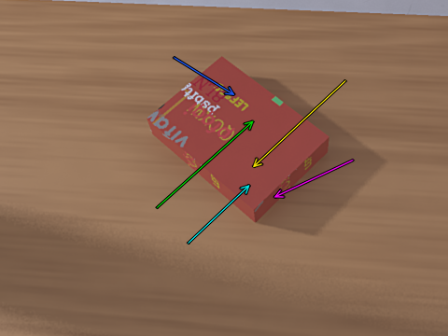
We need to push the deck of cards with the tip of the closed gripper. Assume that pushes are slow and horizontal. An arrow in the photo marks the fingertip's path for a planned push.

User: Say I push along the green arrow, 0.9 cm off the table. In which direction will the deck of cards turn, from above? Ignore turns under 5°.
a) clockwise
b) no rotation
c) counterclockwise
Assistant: b
